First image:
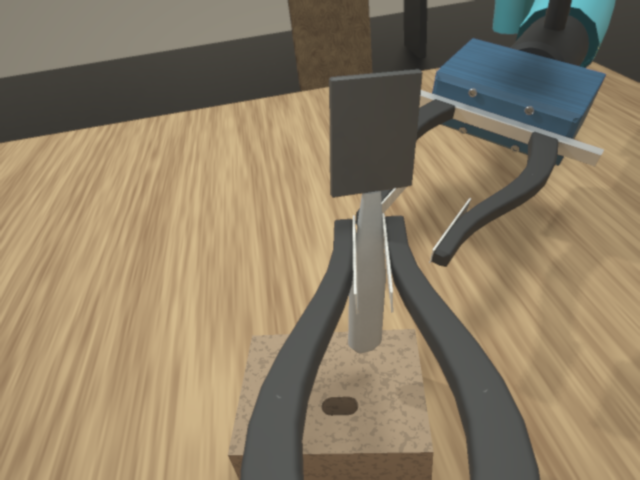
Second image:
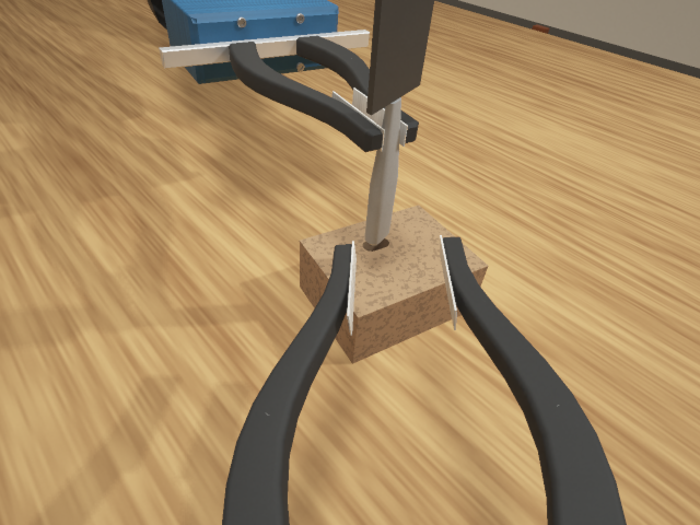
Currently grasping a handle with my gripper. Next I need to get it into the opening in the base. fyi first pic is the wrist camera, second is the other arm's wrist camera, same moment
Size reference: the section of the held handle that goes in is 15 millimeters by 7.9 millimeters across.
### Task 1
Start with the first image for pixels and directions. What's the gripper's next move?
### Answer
Tilt the handle's top 6° left and 5° closer to the camera, pivoting on its bottom. Twist it 19° clockwise, as seen from its top. Move the handle 13.8 mm left and 14.6 mm closer to the camera. Then guide it straight in.
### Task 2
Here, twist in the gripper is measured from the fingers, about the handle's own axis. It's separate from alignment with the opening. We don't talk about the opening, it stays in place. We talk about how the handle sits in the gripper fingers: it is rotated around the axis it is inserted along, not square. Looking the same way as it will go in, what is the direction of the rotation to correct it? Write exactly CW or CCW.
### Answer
CW
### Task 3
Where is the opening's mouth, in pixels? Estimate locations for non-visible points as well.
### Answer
(339, 406)
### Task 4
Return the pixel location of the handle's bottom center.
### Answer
(364, 348)
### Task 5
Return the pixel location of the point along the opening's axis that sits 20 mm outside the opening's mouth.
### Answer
(335, 378)
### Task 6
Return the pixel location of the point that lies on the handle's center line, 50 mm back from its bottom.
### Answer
(368, 253)
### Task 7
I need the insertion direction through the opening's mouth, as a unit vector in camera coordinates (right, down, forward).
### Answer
[0.11, 0.79, 0.60]
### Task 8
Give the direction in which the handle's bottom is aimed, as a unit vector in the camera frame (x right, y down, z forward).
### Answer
[0.02, 0.85, 0.53]
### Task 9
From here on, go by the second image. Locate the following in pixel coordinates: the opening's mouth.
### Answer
(375, 244)
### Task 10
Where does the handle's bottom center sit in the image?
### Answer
(376, 240)
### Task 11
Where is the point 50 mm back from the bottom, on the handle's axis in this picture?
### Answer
(386, 157)
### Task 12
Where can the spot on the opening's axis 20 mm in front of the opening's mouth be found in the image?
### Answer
(380, 215)
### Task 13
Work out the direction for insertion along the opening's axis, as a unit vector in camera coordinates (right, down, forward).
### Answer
[-0.07, 0.74, 0.66]
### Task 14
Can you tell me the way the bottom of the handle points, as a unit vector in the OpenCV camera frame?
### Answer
[-0.04, 0.65, 0.76]
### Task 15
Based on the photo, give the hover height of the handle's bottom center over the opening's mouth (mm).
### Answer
18.9 mm
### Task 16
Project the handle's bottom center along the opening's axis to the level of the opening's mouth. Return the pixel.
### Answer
(372, 267)
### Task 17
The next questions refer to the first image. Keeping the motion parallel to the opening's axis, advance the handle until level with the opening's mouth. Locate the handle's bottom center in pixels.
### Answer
(367, 374)
